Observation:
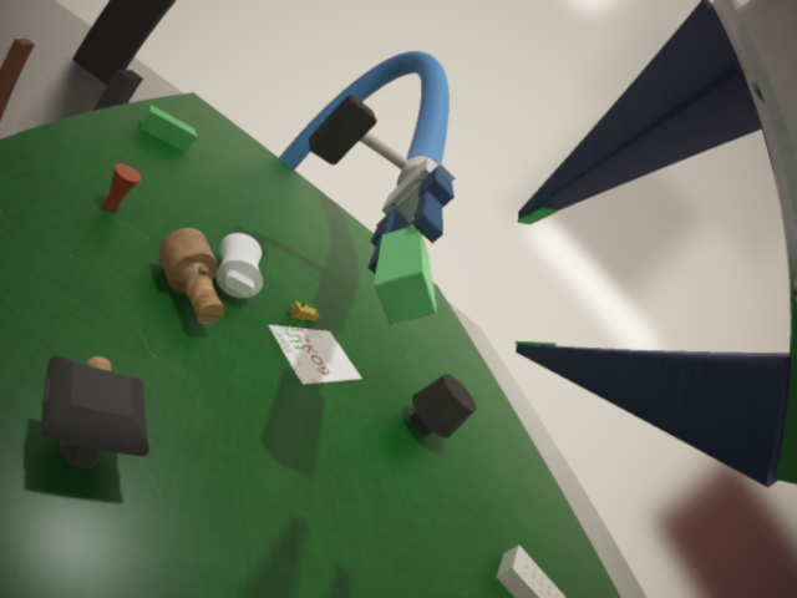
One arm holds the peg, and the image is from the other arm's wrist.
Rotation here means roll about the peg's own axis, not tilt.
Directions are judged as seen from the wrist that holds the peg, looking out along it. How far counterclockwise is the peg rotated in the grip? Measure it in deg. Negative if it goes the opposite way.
+28

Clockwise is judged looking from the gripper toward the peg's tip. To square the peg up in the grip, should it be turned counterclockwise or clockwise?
Clockwise

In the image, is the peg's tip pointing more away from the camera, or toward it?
Toward
